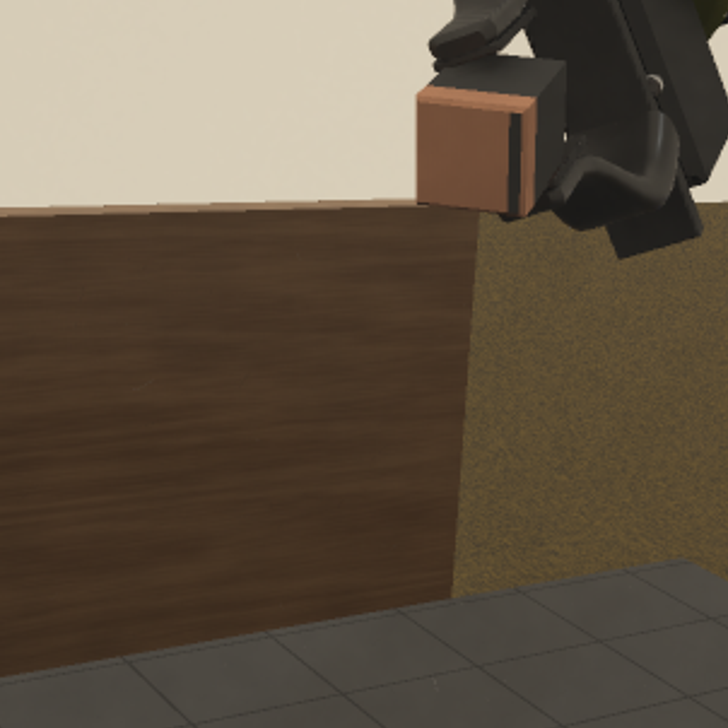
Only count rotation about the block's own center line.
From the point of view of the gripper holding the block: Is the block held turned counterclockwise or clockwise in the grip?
Counterclockwise

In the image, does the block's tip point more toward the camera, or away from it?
Toward

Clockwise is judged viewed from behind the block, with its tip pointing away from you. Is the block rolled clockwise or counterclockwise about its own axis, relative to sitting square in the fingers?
Counterclockwise

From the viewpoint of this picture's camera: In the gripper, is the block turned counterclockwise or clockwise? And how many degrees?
Clockwise, 24.2°

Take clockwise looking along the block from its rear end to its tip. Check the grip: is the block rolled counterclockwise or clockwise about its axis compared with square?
Counterclockwise
